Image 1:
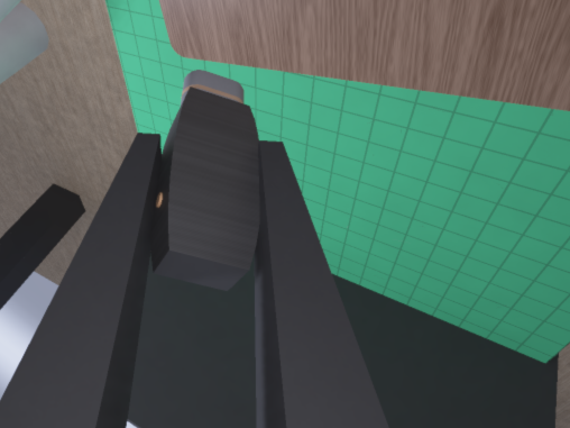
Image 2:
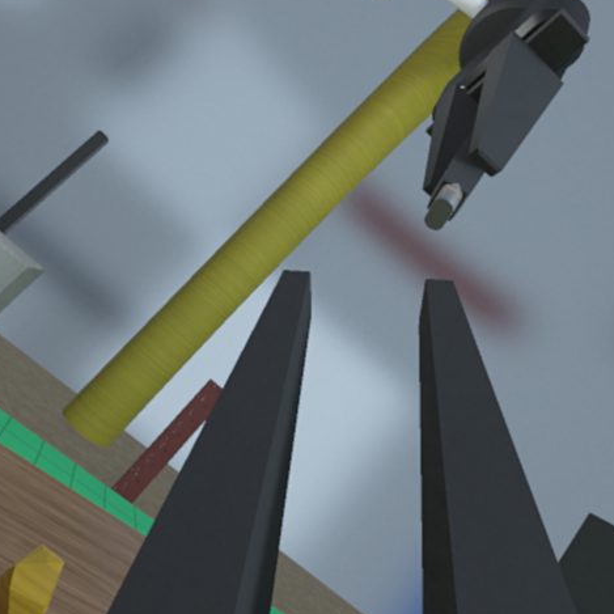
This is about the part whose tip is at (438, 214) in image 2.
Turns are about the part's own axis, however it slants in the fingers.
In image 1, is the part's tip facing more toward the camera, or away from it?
away
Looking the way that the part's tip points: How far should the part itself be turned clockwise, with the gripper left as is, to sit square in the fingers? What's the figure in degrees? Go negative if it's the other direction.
-19
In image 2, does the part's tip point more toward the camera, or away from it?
toward
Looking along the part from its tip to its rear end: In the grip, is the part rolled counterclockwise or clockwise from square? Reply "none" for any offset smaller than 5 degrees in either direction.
counterclockwise
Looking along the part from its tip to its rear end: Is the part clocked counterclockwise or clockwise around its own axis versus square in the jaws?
counterclockwise
